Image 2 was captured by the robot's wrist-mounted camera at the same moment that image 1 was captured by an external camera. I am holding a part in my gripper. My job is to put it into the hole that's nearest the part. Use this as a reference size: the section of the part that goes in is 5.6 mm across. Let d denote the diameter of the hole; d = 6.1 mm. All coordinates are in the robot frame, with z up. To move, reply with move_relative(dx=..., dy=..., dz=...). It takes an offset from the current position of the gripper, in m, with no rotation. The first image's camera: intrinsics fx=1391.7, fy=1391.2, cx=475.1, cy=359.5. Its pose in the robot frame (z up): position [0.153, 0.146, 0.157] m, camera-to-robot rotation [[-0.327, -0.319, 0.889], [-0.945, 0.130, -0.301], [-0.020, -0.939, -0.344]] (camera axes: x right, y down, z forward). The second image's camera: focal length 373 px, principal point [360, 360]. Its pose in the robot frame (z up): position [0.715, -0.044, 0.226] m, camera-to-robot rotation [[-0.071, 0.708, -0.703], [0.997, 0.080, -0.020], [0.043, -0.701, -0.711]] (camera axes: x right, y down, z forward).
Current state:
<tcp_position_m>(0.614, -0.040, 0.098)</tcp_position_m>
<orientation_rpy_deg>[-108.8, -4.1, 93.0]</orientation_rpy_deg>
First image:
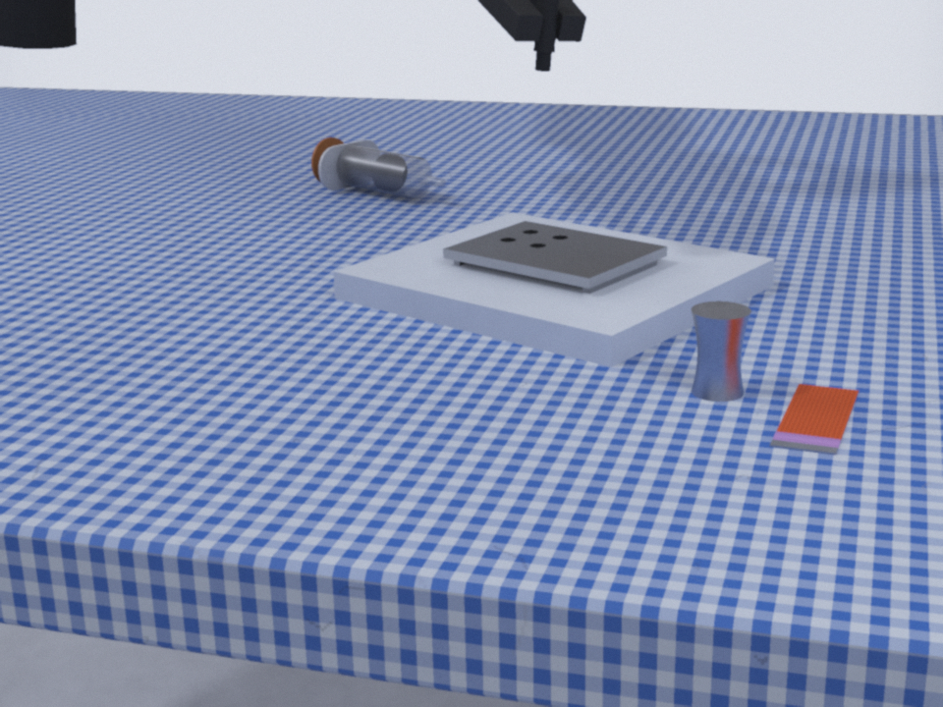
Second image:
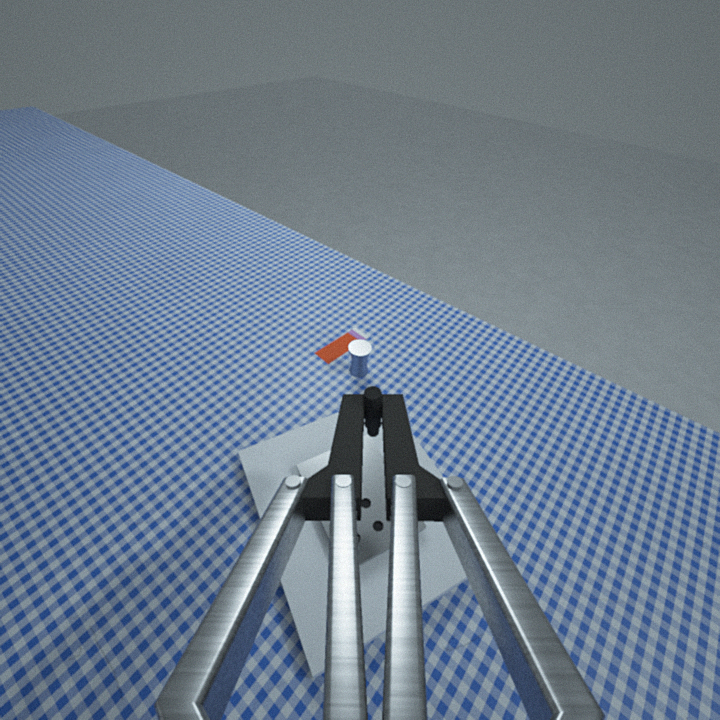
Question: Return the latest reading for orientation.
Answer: [-108.8, -4.1, 93.0]
